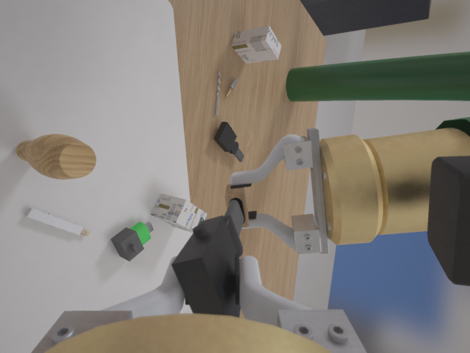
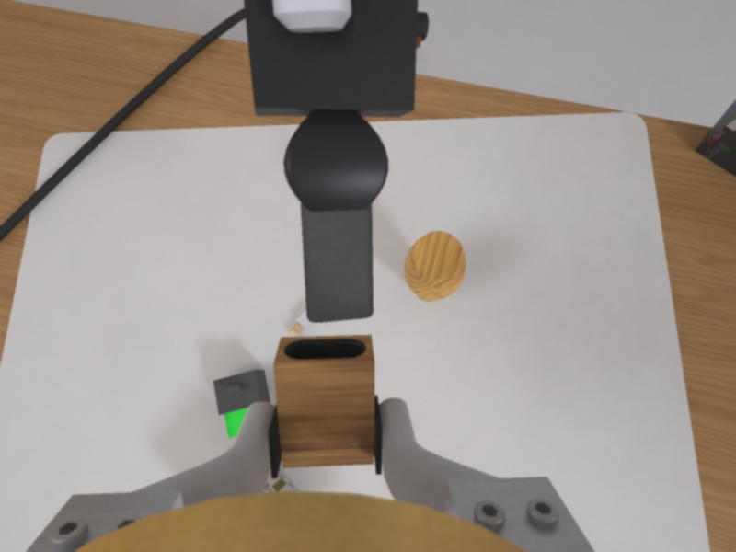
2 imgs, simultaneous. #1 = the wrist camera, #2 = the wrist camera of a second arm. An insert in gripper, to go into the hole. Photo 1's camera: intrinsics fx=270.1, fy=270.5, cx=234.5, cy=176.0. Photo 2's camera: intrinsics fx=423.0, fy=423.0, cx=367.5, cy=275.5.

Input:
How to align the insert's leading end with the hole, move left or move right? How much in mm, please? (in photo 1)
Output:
0.1 mm left
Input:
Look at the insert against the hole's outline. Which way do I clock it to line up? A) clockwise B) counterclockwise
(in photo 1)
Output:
A
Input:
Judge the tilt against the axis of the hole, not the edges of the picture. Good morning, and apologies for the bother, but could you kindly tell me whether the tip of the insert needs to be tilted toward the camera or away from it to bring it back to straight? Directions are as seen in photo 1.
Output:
Away
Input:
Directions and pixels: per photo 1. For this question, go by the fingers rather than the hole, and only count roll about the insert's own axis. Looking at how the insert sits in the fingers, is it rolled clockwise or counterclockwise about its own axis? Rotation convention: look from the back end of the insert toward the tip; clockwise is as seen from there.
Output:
counterclockwise
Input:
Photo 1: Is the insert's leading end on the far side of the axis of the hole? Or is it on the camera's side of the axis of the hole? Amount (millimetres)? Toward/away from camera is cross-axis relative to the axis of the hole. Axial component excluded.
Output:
4.0 mm to the camera's side
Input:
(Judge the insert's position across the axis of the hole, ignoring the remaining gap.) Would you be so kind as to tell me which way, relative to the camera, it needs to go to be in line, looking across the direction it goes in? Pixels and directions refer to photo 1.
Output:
Away from the camera
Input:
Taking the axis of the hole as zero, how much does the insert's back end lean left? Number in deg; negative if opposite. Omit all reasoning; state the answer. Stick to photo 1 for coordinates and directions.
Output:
7.2
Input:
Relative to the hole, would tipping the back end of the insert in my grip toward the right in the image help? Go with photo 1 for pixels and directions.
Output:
Yes
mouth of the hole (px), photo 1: (237,211)
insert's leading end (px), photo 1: (237,211)
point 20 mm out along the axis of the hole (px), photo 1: (236,224)
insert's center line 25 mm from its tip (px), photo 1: (230,229)
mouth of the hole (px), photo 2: (325,348)
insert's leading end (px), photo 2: (340,317)
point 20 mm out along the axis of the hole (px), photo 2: (322,270)
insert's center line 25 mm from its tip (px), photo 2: (336,208)
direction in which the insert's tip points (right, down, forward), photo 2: [0.02, 0.97, 0.24]
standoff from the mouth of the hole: 8.7 mm
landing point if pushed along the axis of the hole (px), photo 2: (341,350)
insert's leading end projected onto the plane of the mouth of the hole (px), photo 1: (237,206)
